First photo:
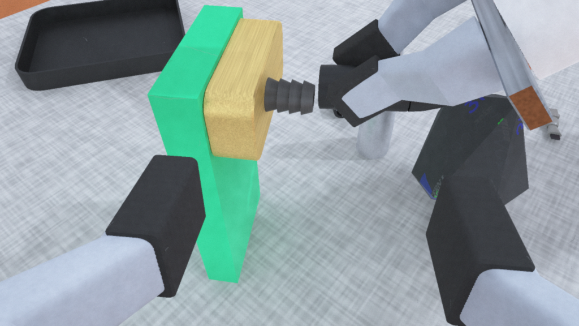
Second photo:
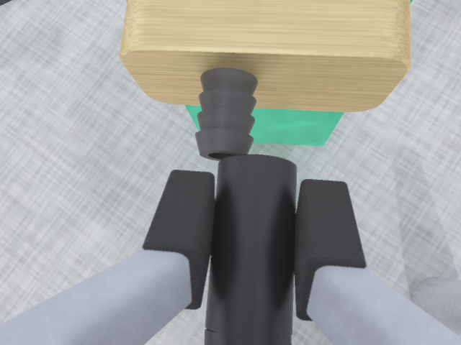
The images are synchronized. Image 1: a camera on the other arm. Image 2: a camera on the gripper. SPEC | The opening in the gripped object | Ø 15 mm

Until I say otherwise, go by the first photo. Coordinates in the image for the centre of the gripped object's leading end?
(320, 86)

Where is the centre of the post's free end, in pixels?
(313, 98)

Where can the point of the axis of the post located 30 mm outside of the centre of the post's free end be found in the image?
(386, 105)

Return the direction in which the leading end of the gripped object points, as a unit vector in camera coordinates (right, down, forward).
[-0.99, -0.05, 0.14]

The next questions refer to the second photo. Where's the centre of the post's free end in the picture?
(222, 156)

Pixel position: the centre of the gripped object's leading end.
(257, 165)

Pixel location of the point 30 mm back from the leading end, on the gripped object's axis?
(250, 295)

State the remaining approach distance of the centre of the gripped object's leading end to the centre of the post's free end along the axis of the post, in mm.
1.8 mm

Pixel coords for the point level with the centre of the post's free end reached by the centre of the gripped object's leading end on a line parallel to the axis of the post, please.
(257, 158)

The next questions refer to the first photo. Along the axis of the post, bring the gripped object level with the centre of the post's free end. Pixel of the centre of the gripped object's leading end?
(315, 86)

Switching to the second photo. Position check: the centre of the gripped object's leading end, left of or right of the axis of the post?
right

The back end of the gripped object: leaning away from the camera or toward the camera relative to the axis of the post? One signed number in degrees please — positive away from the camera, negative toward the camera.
-4

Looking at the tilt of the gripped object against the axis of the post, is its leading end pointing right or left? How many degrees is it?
0°

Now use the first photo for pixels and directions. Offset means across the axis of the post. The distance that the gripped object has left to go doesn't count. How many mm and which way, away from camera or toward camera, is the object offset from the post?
6.8 mm away from the camera.

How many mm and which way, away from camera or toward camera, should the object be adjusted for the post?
6.8 mm toward the camera.
